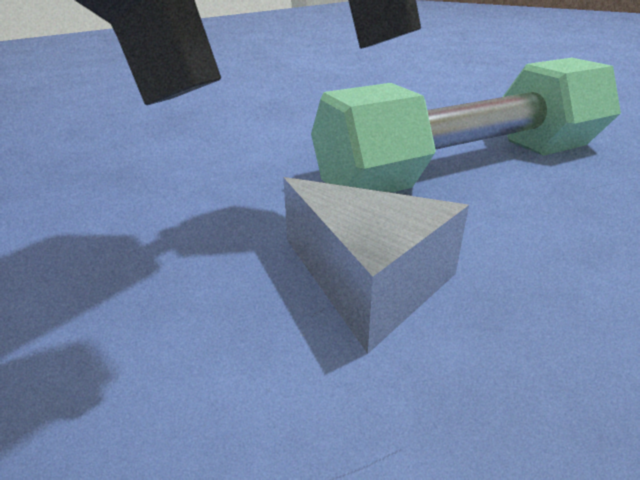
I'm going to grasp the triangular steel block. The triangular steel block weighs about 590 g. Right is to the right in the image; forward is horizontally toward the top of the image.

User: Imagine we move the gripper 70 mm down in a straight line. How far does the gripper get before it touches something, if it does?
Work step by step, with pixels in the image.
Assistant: Path of the gripper's tip: [309, 60] to [313, 235]
Height above the table: 86 mm to 16 mm
After 46 mm, a finger hits the dumbbell at [364, 104].
Answer: About 46 mm
